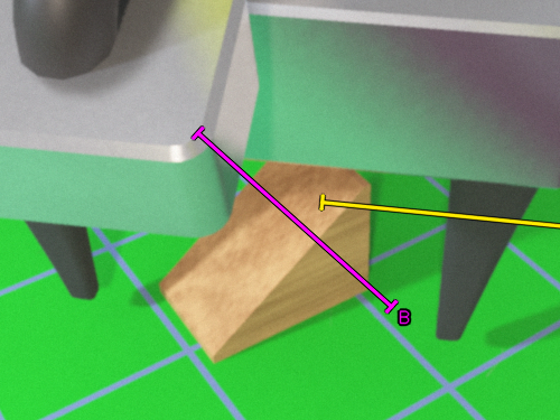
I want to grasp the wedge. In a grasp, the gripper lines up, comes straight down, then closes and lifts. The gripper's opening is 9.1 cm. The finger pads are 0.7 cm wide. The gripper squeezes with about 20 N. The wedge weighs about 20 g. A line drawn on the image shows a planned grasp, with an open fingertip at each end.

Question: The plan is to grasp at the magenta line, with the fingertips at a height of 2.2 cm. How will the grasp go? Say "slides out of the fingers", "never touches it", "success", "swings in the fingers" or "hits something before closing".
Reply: success
